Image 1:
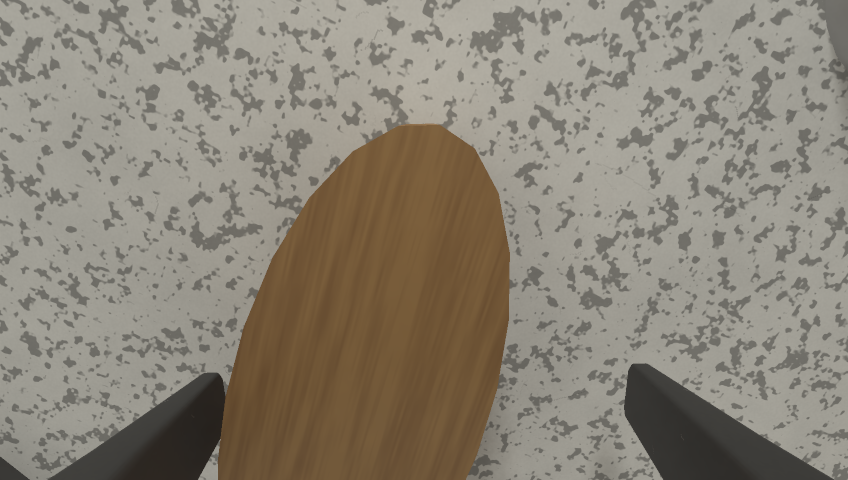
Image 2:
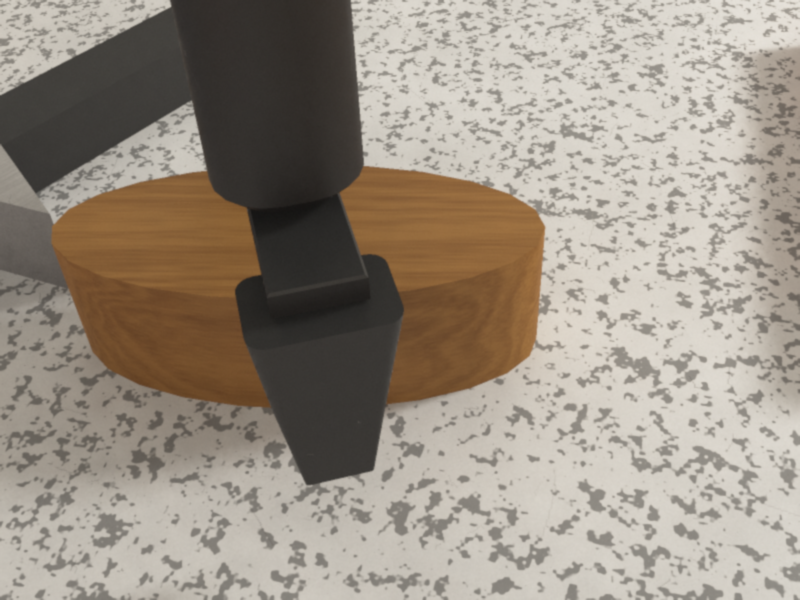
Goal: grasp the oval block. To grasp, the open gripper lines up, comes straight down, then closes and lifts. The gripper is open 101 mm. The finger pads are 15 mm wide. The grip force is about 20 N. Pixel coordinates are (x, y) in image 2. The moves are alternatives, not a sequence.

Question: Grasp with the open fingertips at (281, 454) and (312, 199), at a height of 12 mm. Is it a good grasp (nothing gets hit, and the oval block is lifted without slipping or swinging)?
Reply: Yes.

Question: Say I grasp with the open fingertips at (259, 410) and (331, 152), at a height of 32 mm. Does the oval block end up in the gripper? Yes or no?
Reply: Yes

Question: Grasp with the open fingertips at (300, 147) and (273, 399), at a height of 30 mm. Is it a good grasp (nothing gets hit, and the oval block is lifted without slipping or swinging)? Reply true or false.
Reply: true

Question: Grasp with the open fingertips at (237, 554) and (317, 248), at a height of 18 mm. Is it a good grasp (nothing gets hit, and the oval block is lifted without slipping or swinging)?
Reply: No

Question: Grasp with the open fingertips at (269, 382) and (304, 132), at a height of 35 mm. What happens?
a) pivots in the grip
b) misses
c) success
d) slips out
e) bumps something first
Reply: c

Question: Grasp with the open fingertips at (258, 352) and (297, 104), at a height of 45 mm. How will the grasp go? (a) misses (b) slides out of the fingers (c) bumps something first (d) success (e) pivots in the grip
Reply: a

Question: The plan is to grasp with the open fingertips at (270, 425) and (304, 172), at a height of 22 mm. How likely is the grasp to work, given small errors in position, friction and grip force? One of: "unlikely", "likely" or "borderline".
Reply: likely

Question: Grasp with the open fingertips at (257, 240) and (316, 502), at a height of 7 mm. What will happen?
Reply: It's held firmly, and lifts cleanly.
